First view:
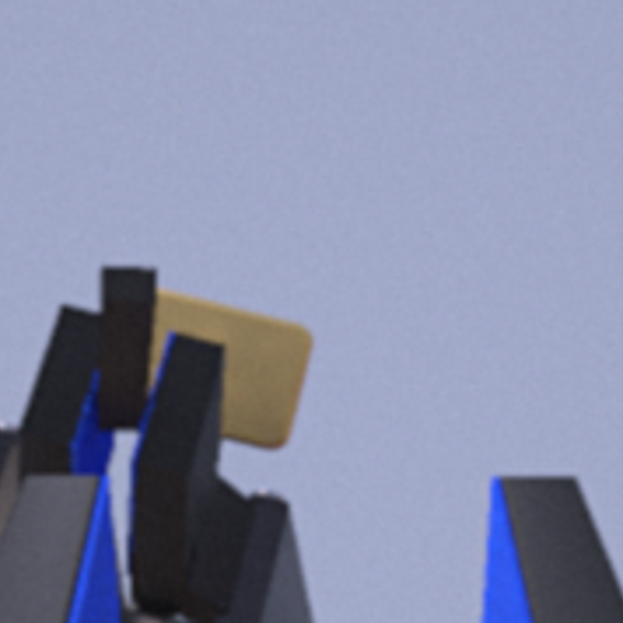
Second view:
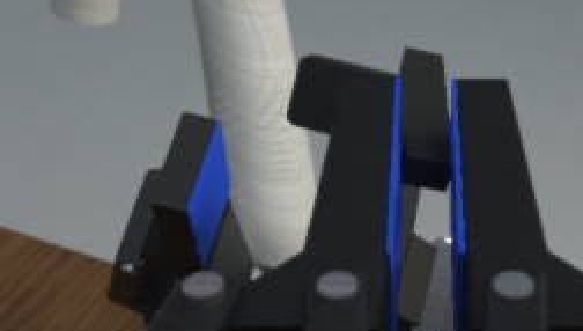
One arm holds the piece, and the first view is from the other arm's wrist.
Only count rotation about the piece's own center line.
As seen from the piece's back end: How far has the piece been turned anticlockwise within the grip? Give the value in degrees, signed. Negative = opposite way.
-14
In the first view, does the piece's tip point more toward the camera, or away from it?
toward
